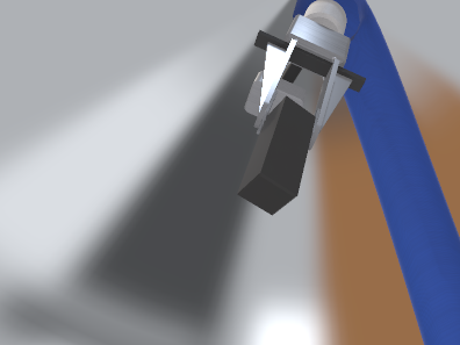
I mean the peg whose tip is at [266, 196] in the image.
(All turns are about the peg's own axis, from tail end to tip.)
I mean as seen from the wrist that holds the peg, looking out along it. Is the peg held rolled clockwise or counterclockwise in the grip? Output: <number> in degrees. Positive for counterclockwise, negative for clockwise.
16

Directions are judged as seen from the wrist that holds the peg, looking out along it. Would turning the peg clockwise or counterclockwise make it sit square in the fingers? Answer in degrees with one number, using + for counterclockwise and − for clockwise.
-16

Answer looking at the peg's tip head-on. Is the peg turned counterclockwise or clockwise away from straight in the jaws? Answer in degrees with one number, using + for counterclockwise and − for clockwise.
-16
